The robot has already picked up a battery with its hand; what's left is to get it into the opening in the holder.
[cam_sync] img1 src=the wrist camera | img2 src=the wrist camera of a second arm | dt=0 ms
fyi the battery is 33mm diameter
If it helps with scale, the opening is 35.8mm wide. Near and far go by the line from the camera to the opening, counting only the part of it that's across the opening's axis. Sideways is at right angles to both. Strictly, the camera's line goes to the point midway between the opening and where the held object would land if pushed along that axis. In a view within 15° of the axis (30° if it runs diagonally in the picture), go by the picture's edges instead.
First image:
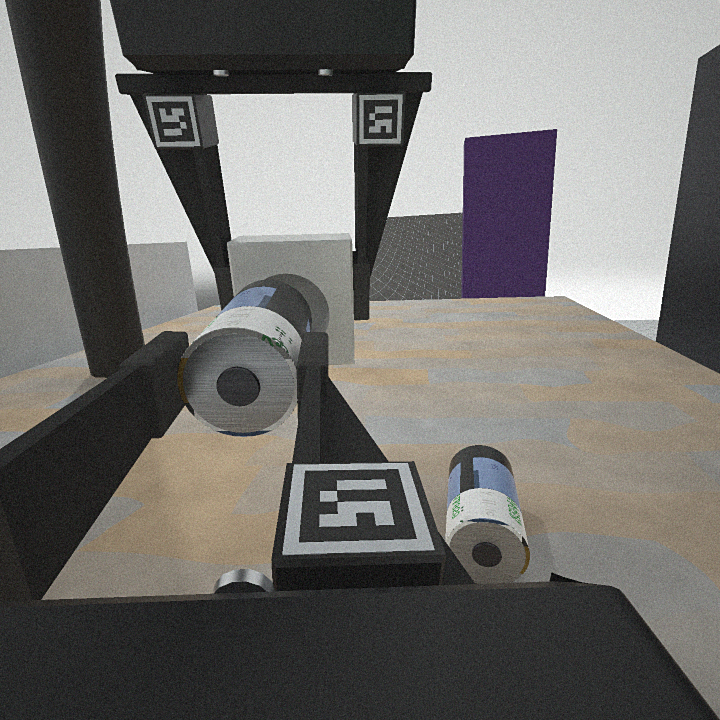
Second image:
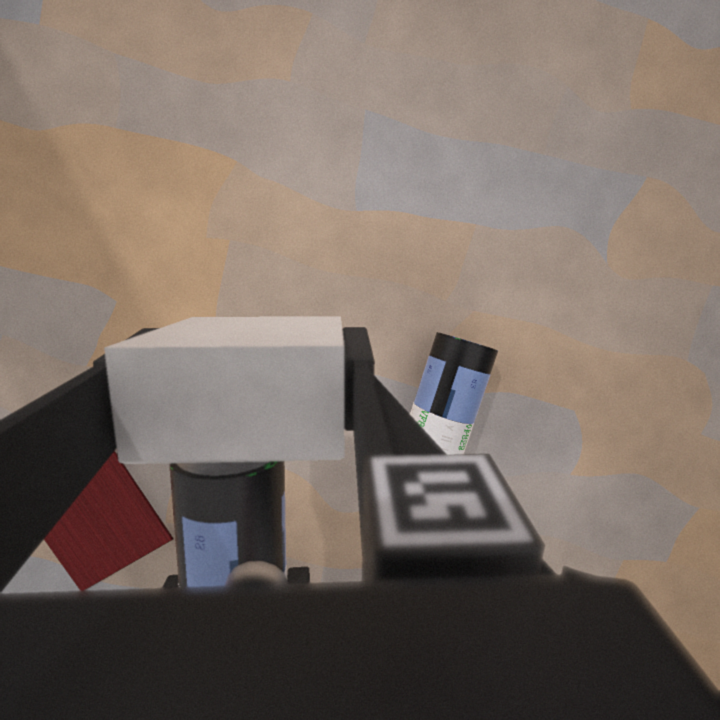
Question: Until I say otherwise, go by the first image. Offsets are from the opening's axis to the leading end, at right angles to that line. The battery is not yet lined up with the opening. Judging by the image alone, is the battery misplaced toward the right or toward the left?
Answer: Toward the left

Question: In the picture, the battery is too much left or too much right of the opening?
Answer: Too much left
